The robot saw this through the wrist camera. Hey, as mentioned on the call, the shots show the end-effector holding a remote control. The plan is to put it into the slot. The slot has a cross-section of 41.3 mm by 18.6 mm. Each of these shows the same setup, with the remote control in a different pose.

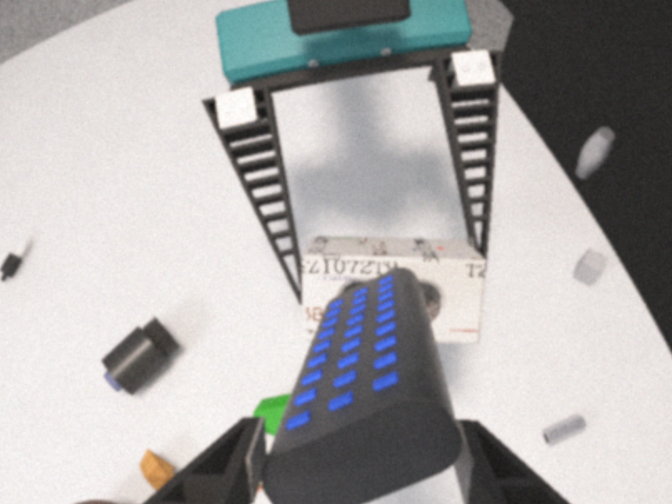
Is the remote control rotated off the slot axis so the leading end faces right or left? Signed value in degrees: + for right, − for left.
2

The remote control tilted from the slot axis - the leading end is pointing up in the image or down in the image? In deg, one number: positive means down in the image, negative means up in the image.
1
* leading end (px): (372,301)
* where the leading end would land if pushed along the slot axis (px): (372,296)
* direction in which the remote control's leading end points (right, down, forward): [0.01, -0.40, 0.92]

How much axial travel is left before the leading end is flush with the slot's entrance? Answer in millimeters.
Hard to tell from this far: about 0 to 19 mm. A closer look would help.

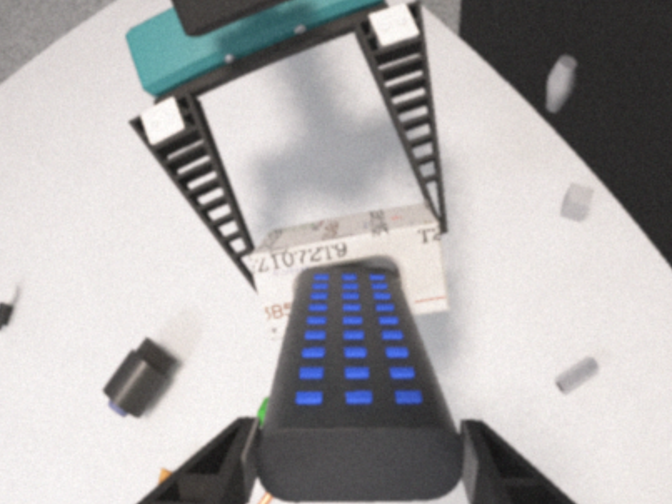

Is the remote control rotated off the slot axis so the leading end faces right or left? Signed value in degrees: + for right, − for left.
-2

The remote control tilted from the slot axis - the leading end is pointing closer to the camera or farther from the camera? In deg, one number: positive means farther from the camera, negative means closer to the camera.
1
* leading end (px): (348,288)
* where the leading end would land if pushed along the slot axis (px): (348,287)
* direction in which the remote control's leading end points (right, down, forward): [-0.07, -0.44, 0.89]
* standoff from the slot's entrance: 1 mm

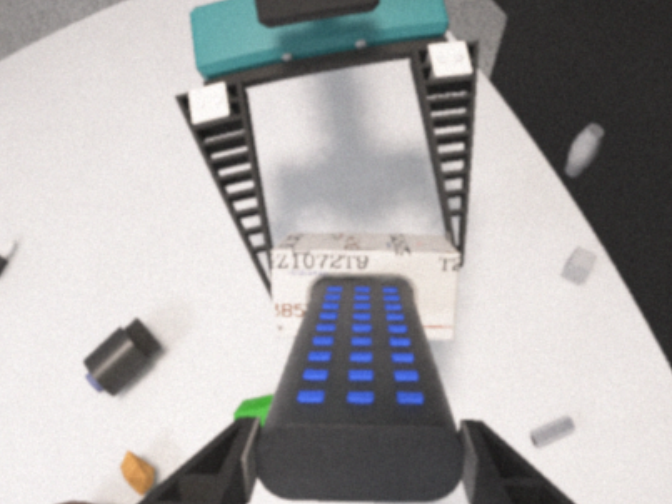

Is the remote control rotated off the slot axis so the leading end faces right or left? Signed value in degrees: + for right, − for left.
0

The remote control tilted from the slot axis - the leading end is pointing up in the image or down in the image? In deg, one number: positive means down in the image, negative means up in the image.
0
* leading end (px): (362,301)
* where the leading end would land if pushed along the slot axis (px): (362,300)
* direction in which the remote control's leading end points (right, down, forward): [-0.03, -0.40, 0.92]

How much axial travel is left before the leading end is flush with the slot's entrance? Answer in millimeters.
Hard to tell when looking along the axis: about 0 to 13 mm. A side view would settle it.

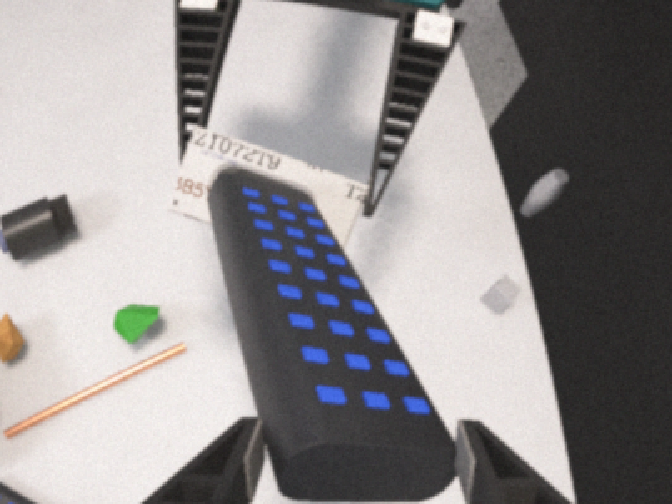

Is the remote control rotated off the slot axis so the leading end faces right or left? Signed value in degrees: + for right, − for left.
-17

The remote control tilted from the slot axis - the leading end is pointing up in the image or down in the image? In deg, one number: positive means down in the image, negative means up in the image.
-23
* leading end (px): (261,202)
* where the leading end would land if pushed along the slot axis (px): (270,201)
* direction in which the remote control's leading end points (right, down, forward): [-0.33, -0.67, 0.66]

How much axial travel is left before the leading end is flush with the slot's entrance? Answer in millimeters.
Hard to tell when looking along the axis: about 8 to 32 mm. A side view would settle it.

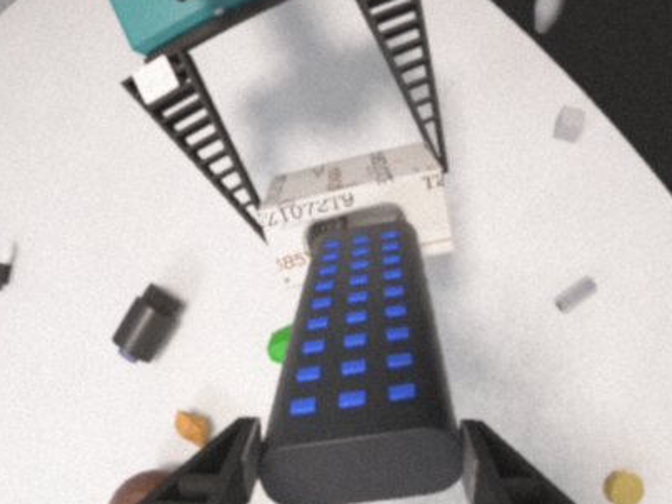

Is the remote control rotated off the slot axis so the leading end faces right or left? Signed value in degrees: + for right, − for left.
3

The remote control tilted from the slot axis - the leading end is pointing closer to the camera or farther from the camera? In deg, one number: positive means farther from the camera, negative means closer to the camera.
2
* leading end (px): (366,246)
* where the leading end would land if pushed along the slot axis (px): (364,233)
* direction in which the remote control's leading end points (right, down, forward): [-0.01, -0.57, 0.82]
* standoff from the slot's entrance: 15 mm

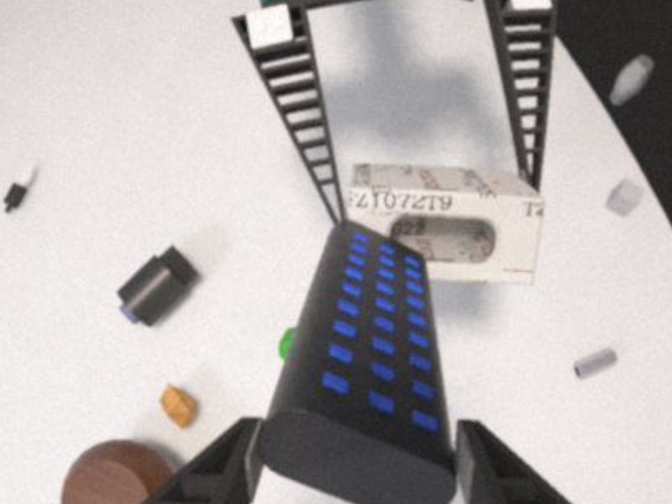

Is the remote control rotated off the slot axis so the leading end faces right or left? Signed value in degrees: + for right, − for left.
2

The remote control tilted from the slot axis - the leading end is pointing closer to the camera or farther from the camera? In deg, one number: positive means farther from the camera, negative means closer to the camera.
1
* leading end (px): (376,254)
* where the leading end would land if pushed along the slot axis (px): (376,253)
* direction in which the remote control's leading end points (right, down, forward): [0.02, -0.54, 0.84]
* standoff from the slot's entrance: 1 mm

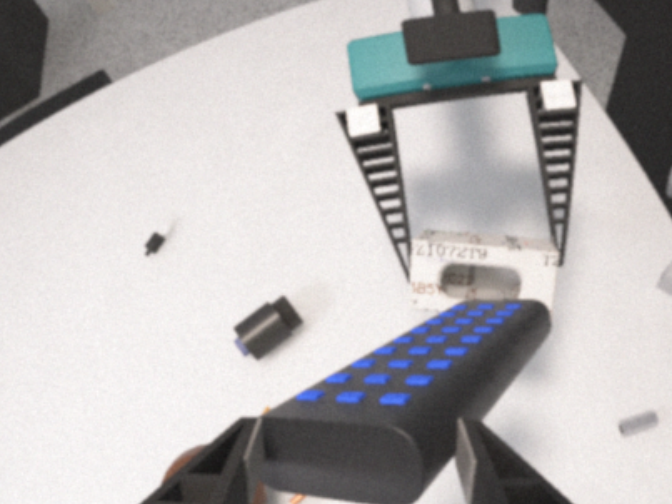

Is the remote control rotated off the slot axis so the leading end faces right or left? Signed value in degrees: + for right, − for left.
16

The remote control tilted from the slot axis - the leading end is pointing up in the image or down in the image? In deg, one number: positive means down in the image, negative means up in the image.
1
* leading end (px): (500,321)
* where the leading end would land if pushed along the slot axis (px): (498,284)
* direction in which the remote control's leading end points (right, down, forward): [0.44, -0.32, 0.84]

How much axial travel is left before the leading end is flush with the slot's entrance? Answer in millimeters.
Hard to tell when looking along the axis: about 57 to 87 mm. A side view would settle it.

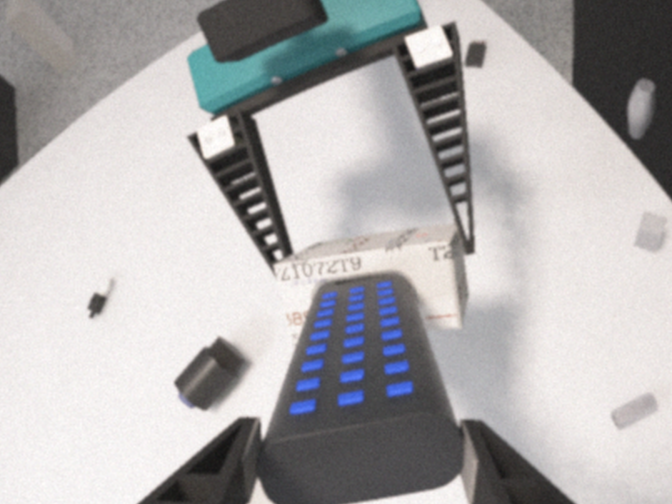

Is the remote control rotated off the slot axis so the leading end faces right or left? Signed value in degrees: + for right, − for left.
-13

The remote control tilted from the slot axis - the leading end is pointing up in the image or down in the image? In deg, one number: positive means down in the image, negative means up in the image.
1
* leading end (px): (362,301)
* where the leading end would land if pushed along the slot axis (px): (367,295)
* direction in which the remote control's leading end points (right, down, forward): [-0.03, -0.40, 0.92]
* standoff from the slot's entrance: 9 mm
